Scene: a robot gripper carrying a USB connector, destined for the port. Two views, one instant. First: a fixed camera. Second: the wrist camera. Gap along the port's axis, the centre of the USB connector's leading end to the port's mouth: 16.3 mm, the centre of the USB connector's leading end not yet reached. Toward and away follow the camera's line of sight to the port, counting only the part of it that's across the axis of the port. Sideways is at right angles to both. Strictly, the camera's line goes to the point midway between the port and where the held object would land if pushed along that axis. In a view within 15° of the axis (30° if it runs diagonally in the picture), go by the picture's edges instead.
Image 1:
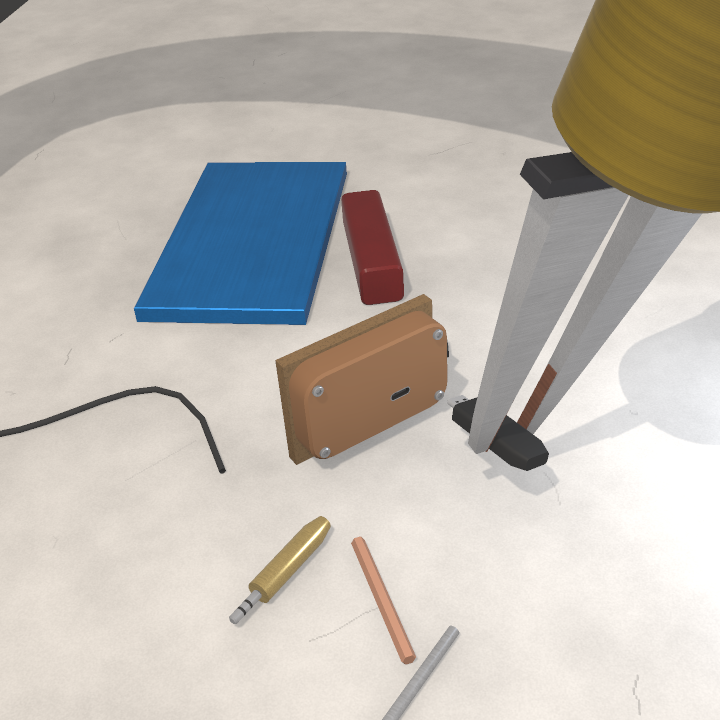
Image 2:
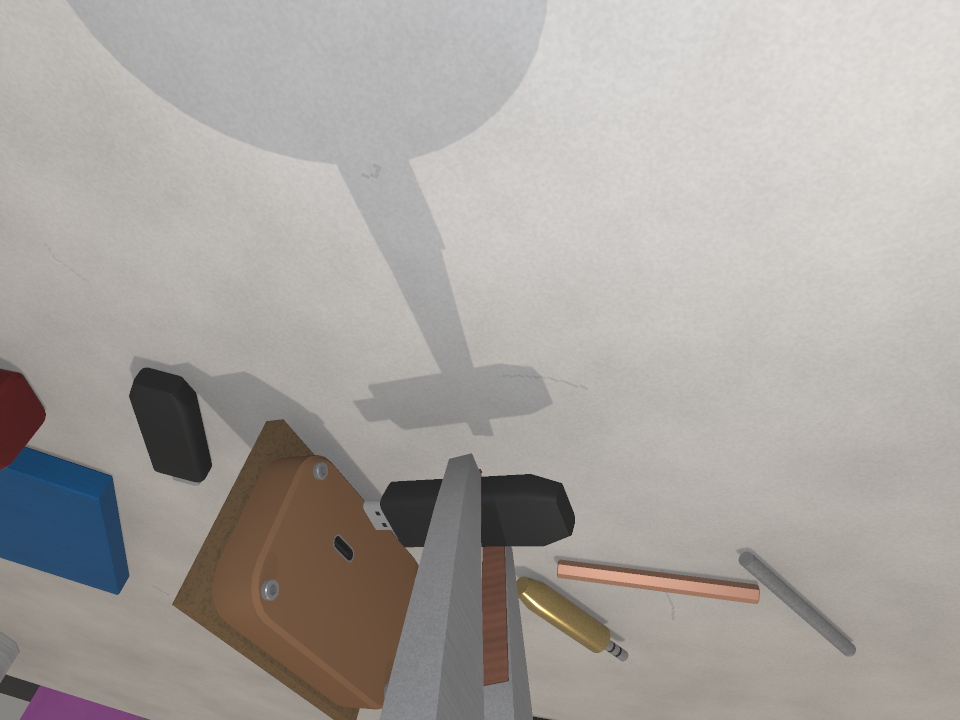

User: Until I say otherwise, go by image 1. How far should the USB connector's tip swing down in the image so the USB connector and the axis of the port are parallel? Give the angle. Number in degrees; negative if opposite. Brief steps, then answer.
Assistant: Tip at (455, 399)
30 mm back along its center line: (506, 438)
If it were straight, that would be at (505, 440)
The difference has a component of 2.1 px up in the image
At about 2.72 px/mm, that's 2.1 / 2.72 = 0.8 mm
Its back end leans asin(0.8 / 30) = 2° that way, so its tip points down in the image
Answer: -2
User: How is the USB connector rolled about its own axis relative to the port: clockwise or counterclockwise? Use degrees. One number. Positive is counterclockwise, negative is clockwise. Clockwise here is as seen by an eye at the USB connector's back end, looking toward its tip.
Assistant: -11
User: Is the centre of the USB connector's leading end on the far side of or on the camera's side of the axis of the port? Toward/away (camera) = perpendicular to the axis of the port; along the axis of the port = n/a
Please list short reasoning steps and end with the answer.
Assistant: Image 1: tip at (455, 399), port at (400, 393)
Image 2: tip at (371, 515), port at (343, 548)
Let g be the gap along the axis, d the offset away from image 1's camera, and s the offset downward in image 1
s ≈ -11.9 mm
In image 1 it looks 17.5 mm out along the axis: 0.77 g + 0.64 d + 0.01 s = 17.5
In image 2 it looks -7.0 mm across the axis (down is positive): -1.0 d - 0.08 s = -7.0
Solving: g = 16.3 mm, d = 8.0 mm
Answer: far side
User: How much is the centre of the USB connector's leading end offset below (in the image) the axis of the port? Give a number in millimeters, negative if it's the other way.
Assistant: -11.9
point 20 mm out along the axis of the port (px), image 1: (431, 420)
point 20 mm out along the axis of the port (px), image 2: (413, 546)
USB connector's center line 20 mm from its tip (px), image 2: (448, 513)
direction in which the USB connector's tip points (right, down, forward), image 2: [-0.89, 0.12, 0.43]
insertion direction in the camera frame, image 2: [-0.90, 0.13, 0.41]
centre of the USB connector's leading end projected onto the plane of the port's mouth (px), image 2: (312, 518)
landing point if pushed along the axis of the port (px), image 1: (429, 378)
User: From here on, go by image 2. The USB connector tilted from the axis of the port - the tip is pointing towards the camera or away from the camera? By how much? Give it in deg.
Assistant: 1° away
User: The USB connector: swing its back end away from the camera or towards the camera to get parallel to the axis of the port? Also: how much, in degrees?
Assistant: 1° away
